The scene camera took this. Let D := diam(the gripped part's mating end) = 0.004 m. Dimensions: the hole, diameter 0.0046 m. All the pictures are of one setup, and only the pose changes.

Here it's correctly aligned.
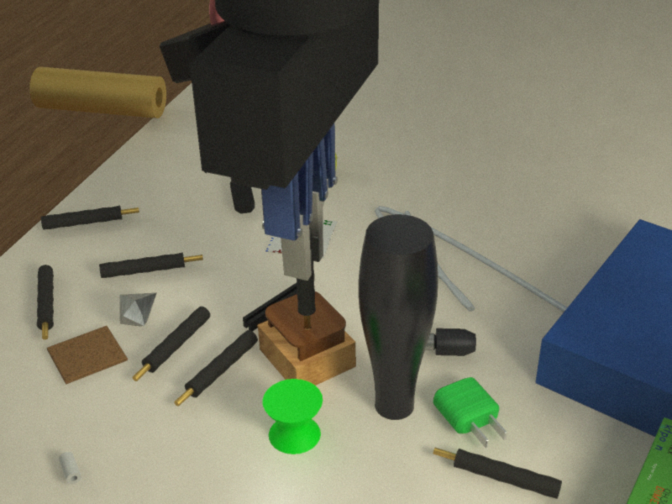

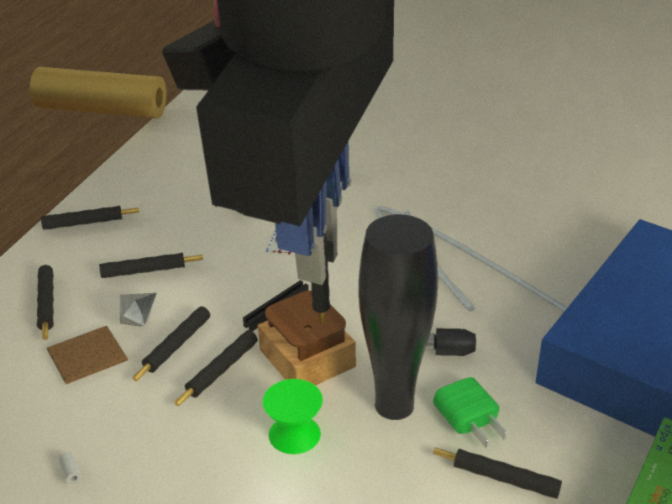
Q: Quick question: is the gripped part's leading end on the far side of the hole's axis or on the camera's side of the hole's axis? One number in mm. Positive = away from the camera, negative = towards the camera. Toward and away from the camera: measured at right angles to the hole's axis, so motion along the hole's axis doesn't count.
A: -4.0
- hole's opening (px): (307, 327)

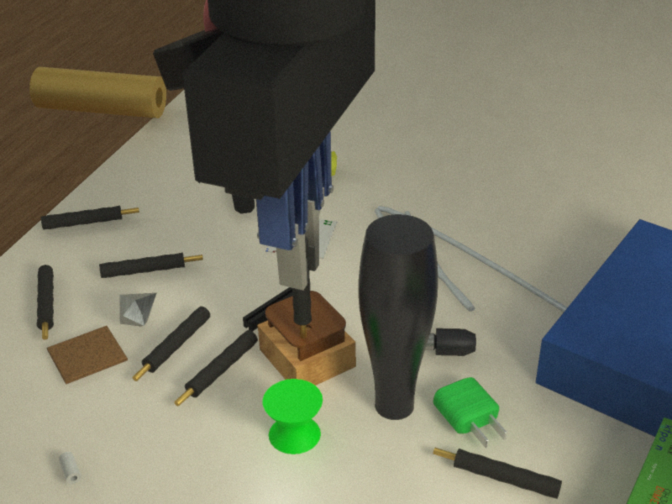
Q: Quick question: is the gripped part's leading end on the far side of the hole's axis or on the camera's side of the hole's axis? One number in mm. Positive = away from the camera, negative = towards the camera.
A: -8.6
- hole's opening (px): (307, 327)

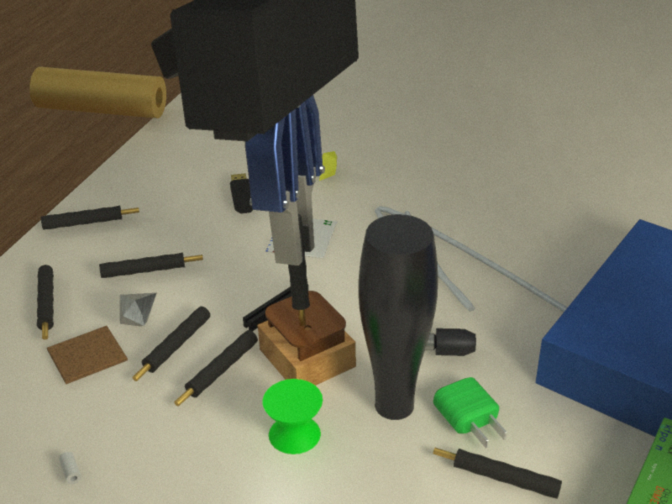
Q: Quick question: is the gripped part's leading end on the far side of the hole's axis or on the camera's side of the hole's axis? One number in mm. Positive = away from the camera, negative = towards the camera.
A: 1.2
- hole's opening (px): (307, 327)

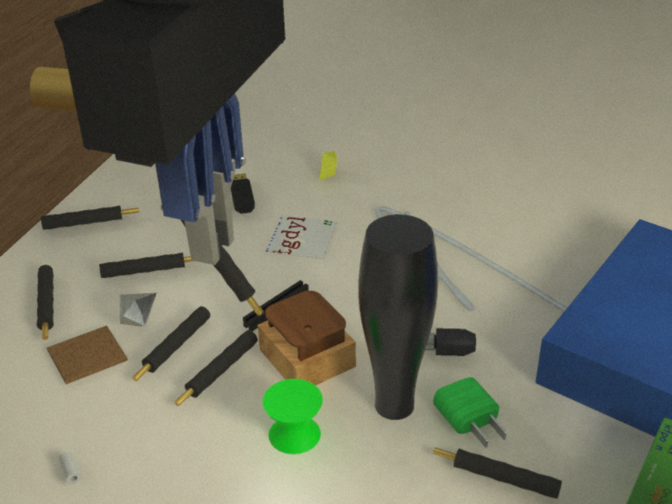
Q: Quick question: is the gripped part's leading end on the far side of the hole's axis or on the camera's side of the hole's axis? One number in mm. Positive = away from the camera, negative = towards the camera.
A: -18.4
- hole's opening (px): (307, 327)

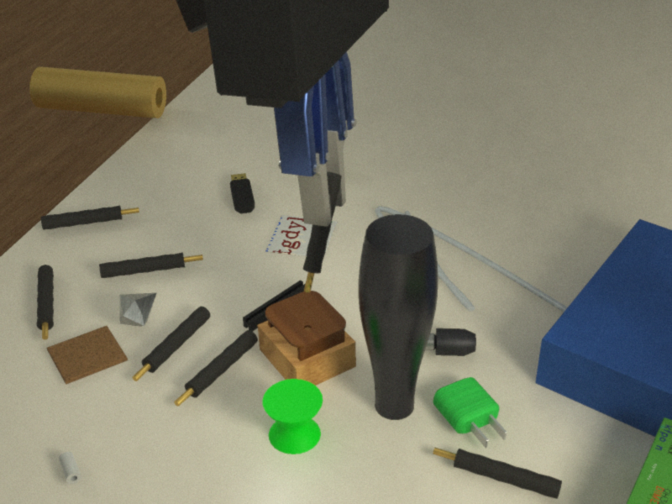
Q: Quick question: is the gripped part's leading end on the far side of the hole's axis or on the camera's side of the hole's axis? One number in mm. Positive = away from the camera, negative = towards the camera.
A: -0.8
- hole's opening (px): (307, 327)

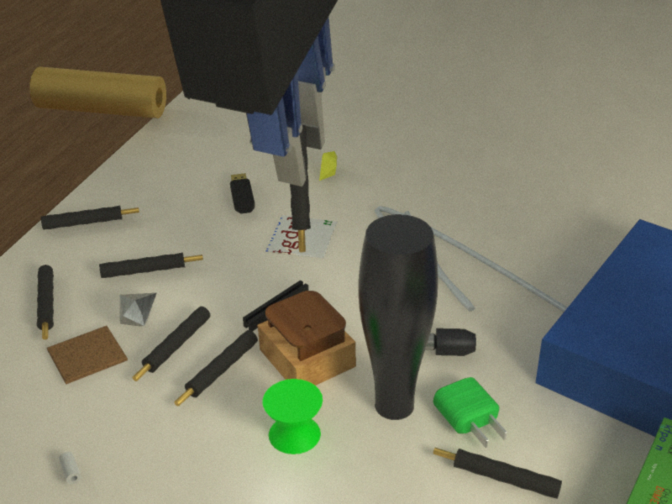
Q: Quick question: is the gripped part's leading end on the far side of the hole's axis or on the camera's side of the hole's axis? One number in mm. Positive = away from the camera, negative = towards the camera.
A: -0.2
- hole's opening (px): (307, 327)

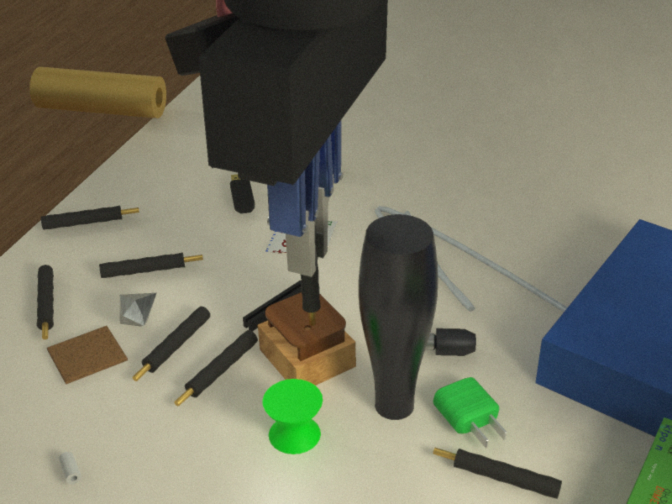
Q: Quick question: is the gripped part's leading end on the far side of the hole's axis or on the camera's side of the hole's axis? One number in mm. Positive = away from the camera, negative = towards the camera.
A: -3.5
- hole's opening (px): (307, 327)
